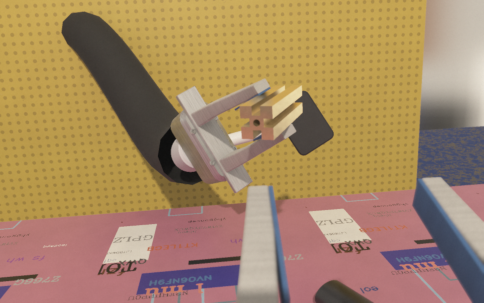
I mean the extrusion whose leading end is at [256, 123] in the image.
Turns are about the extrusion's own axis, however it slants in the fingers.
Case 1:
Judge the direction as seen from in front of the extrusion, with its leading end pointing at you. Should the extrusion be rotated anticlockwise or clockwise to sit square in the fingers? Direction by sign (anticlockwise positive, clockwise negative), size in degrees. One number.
29
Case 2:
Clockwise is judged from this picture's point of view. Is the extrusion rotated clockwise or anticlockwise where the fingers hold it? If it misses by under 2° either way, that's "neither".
Clockwise
